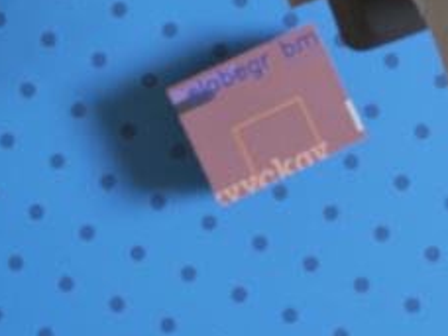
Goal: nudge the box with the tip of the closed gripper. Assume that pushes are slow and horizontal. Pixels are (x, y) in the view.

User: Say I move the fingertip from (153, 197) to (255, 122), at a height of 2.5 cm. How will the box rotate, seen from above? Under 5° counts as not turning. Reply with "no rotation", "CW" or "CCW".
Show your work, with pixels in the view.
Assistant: In the view, it goes mostly right.
The center of mass is at (266, 111).
The push's line passes through the center of mass.
Pushing right, through the center of mass, slides it with almost no turn.
Answer: no rotation
